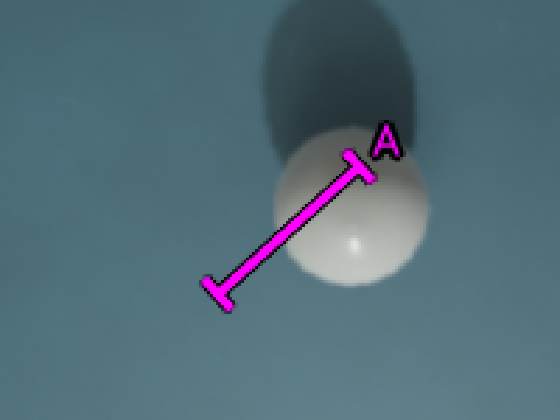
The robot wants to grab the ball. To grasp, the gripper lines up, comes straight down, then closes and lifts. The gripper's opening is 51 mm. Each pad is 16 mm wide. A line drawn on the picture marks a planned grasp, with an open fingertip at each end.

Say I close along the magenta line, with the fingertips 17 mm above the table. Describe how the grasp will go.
A finger hits the ball on the way in.
